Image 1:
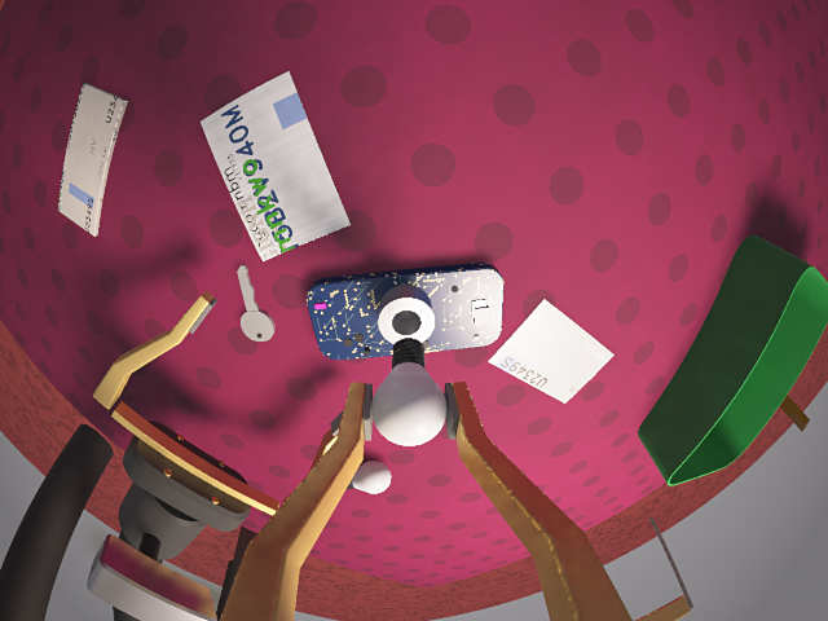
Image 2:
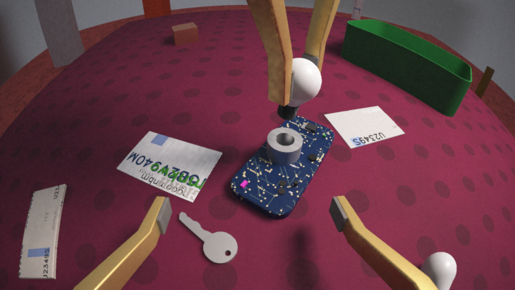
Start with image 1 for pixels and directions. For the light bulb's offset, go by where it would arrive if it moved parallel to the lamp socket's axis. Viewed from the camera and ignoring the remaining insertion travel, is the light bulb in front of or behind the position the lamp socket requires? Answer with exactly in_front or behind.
in_front
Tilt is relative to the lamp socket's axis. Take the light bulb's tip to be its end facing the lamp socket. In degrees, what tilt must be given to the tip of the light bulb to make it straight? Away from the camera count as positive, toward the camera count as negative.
+13°
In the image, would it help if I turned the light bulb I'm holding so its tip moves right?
No
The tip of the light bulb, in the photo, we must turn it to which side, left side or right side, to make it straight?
left
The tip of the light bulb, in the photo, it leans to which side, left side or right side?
right
